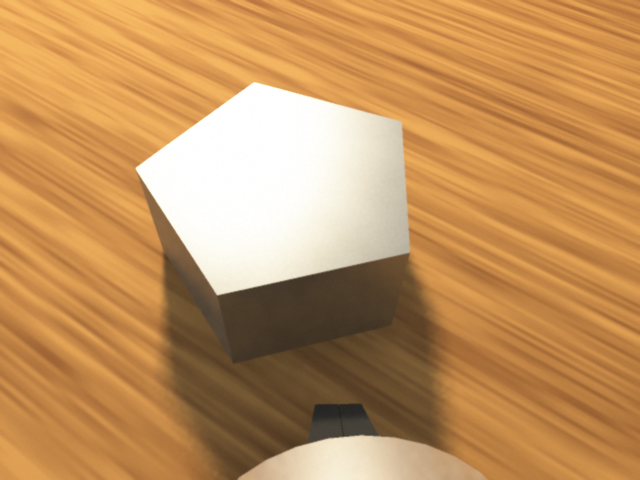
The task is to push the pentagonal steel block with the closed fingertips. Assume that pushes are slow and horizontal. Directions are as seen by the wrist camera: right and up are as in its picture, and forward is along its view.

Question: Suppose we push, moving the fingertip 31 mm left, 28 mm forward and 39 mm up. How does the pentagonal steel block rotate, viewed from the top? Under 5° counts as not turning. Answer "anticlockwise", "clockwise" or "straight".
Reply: clockwise

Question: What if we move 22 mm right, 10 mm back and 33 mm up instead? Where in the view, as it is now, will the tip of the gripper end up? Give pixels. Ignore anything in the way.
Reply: (421, 308)
